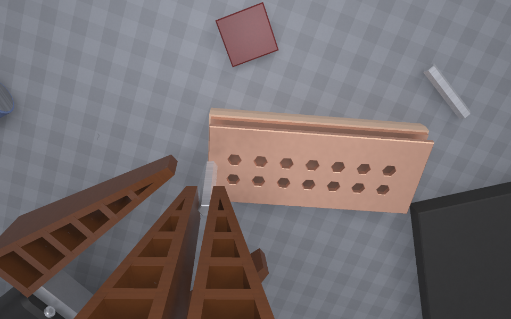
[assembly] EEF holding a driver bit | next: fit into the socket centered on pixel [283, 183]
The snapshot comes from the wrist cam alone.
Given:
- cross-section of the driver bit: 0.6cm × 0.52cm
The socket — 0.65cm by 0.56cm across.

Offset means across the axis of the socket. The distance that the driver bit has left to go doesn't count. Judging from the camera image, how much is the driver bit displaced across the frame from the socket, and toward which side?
34 mm toward the left
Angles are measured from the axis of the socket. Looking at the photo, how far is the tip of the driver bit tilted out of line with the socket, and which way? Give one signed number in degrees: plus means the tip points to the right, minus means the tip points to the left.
-2°
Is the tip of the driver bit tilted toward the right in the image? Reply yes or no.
no
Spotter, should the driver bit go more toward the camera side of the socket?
No
